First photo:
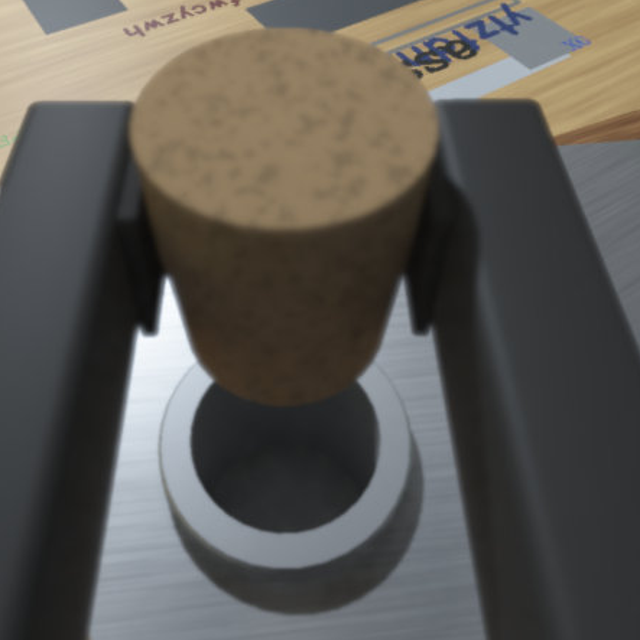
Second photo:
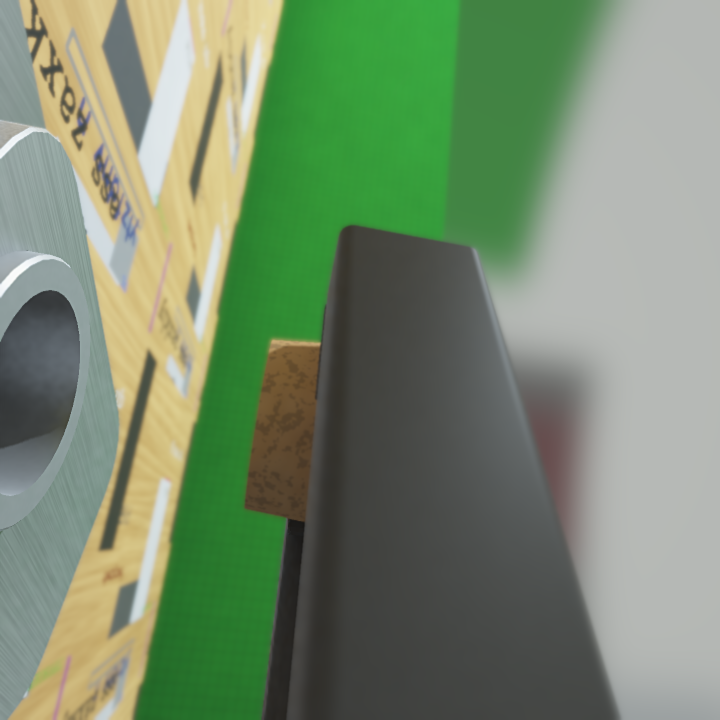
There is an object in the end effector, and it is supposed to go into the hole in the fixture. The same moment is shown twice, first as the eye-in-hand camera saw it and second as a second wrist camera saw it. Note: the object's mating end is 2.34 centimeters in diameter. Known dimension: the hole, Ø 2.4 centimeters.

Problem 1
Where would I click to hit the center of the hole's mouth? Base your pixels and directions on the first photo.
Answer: (285, 432)
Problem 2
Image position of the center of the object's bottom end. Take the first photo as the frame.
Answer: (285, 312)
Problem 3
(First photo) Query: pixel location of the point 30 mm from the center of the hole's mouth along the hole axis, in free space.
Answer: (284, 286)
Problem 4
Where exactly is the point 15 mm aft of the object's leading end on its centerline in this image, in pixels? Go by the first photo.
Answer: (284, 215)
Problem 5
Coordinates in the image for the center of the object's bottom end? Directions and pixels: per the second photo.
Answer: (259, 422)
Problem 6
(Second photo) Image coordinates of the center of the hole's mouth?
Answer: (38, 391)
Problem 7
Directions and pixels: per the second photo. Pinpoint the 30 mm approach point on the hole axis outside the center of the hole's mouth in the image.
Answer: (293, 426)
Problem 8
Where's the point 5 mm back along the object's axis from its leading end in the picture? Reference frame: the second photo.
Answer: (299, 427)
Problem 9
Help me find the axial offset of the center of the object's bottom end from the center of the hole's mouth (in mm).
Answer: 25.8
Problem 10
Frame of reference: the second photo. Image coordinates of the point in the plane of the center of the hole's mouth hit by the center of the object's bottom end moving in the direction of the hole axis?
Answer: (38, 392)
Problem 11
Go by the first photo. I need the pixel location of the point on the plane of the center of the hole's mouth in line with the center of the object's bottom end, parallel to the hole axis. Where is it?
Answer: (285, 433)
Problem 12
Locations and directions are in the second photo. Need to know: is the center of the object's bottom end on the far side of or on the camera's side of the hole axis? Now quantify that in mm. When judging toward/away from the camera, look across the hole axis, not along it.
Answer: 0.1 mm to the camera's side
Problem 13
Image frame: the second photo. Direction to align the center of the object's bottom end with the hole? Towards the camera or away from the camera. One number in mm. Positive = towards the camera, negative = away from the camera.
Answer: -0.1
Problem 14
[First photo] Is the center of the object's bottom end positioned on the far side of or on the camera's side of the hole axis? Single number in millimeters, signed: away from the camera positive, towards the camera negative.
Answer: -0.2
